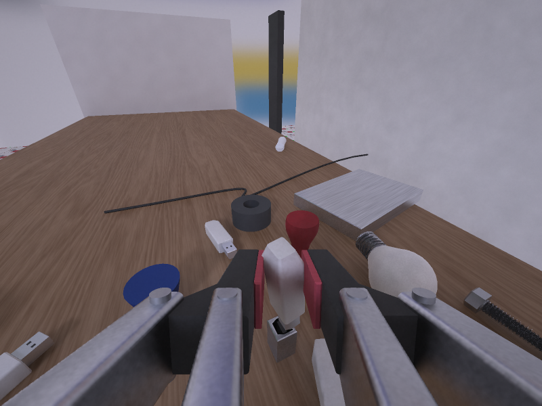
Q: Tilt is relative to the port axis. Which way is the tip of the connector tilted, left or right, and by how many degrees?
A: Right, 5.0 degrees
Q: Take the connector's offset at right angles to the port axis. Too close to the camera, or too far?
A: Too close.
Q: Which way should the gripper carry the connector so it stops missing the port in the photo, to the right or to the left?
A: It should carry it to the left.
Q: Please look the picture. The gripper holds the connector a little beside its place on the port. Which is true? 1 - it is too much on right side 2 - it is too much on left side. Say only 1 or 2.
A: 1
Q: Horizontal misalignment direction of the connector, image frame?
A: right
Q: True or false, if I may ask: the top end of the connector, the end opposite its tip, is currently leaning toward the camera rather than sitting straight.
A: True
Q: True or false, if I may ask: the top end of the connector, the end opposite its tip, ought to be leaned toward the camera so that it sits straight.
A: False
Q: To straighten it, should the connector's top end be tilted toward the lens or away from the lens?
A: Away from the lens, 6.1 degrees.
